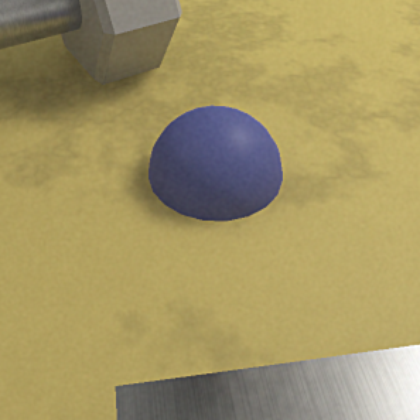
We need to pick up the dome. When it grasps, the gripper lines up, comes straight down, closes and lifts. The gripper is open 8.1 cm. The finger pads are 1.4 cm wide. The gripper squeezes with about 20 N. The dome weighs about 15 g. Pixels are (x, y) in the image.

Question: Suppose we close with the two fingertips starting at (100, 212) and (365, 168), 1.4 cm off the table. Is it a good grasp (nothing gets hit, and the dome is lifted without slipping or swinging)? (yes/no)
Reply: no
